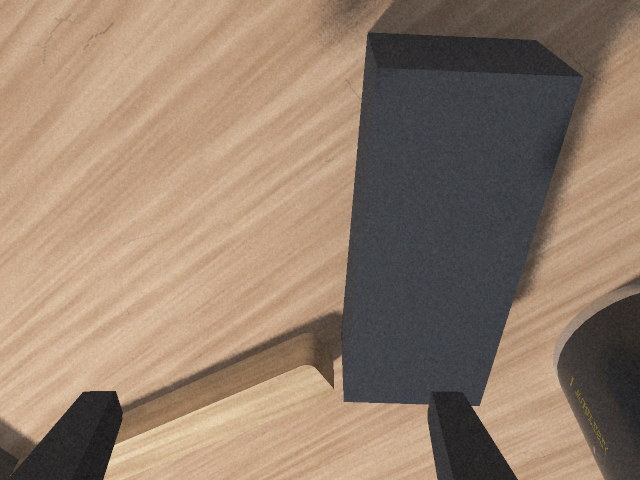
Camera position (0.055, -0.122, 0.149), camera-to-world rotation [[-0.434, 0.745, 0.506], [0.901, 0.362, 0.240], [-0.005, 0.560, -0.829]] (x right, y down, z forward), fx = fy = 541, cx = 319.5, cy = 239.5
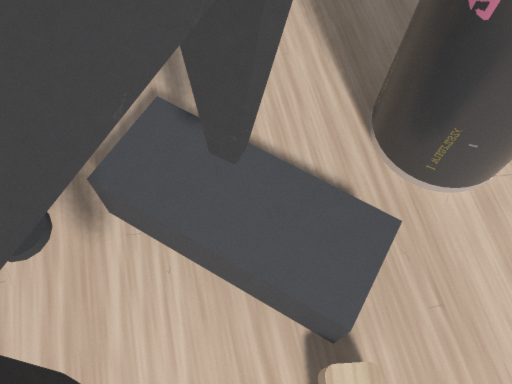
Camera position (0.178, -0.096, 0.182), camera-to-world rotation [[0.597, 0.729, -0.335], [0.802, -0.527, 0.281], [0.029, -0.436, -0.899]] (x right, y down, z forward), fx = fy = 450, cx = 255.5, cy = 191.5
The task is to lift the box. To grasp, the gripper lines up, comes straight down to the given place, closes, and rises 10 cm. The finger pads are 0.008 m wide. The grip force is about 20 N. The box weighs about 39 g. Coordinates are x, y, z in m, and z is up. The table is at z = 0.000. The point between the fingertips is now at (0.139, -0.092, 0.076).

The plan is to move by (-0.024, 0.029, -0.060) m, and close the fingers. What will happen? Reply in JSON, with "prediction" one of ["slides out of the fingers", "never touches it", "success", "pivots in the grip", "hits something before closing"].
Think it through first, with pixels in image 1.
Open fingertips: (307, 212) and (528, 212)
Their height above the table: 0.016 m
Way in: clear.
The fingers overlap it by 0.015 m from their tips.
Width at the pads: 0.044 m
Once gripped, the pads press on it head-on.
Weight: about 39 g
Center of mass: (429, 240), 0.010 m horizontally from the middle of where it's gripped
The pads can hold that.
Answer: {"prediction": "success"}

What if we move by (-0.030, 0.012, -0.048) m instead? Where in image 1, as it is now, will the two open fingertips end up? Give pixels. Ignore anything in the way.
(253, 191) and (500, 191)

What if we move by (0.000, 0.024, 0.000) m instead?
(231, 434) and (526, 434)

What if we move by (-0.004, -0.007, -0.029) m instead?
(135, 285) and (395, 285)

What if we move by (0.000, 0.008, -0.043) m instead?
(196, 282) and (426, 282)

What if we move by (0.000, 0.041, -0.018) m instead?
(305, 392) and (558, 392)

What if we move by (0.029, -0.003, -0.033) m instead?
(120, 363) and (345, 363)
